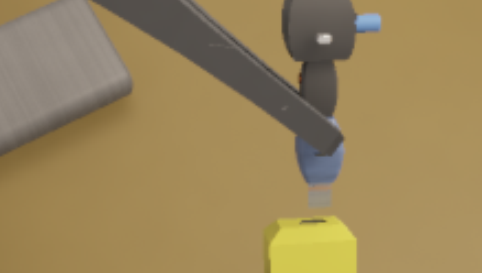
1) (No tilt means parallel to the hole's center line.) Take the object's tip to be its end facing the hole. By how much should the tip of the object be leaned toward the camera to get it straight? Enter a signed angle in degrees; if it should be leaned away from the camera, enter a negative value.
7°

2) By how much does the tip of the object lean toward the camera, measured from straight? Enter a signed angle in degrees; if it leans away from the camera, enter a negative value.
-7°

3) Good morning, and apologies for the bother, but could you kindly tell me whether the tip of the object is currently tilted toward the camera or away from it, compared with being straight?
Away

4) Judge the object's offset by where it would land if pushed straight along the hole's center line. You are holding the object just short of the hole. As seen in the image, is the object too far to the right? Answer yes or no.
Yes

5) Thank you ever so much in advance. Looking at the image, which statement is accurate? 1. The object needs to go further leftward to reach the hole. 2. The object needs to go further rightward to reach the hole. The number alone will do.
1

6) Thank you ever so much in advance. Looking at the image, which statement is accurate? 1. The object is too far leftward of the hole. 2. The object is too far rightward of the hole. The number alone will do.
2
